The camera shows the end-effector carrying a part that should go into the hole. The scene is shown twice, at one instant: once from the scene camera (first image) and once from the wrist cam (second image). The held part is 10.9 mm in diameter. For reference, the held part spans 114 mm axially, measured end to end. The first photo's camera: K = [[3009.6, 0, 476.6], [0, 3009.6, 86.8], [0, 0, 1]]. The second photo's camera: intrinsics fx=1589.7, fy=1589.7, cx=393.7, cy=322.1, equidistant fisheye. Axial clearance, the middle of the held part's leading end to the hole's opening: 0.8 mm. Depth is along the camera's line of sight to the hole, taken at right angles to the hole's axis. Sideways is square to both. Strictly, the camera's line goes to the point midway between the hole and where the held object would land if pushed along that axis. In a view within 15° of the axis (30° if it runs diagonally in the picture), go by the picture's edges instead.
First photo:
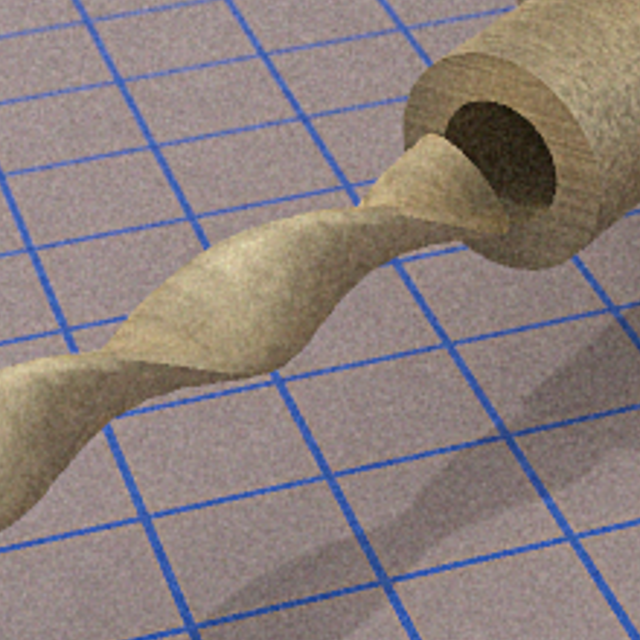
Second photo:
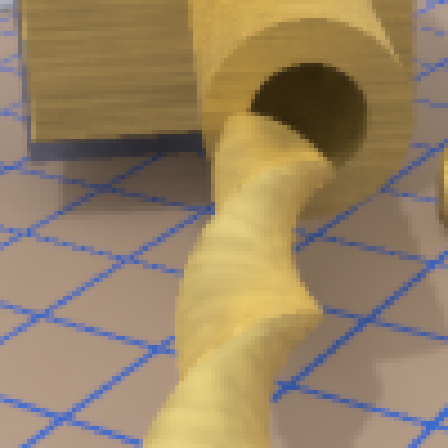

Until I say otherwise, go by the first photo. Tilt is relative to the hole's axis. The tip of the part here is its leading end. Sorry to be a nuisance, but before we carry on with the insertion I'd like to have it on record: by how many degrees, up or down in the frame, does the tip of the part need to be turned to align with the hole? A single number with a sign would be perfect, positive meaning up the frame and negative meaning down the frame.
+5.5°
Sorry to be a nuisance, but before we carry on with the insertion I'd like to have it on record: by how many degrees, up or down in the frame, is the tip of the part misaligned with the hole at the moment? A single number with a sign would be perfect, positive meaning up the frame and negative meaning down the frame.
-5.5°
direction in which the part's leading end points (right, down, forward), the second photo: [0.00, -0.47, 0.88]
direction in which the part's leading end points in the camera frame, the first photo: [0.68, -0.36, 0.64]
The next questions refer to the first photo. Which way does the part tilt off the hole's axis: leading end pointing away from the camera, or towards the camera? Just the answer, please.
towards
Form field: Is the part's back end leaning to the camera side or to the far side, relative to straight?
The back end leans 6.4° to the far side.
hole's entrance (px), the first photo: (499, 162)
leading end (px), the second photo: (277, 150)
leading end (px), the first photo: (465, 184)
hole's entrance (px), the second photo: (308, 120)
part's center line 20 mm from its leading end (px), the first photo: (291, 282)
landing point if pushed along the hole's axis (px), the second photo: (277, 147)
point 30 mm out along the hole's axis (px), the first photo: (274, 329)
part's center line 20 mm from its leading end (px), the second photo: (261, 243)
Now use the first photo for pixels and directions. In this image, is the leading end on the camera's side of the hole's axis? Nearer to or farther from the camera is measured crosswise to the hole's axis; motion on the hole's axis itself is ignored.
no
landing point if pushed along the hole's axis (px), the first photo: (471, 179)
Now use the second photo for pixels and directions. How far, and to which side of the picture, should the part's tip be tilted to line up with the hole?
8.3° to the left
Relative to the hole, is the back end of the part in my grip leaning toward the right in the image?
No
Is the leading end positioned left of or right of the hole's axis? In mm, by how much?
3 mm left
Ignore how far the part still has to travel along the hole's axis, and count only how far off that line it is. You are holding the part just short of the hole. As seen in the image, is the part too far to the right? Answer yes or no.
No
